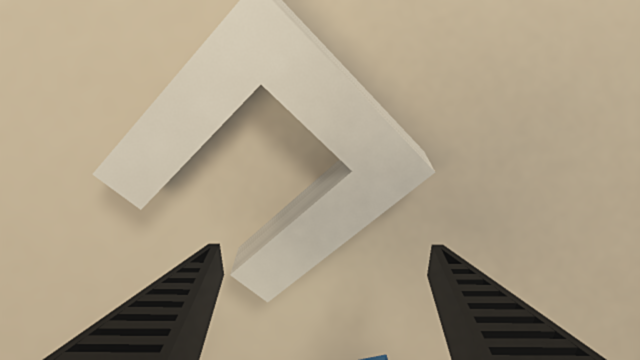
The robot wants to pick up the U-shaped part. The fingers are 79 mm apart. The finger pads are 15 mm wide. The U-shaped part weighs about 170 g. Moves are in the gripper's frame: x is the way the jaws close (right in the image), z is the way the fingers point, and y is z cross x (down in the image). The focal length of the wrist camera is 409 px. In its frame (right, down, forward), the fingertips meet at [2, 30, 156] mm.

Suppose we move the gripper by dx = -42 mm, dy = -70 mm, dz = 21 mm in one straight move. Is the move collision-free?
Yes

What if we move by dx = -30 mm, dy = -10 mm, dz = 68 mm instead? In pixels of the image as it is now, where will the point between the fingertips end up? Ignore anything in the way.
[267, 161]
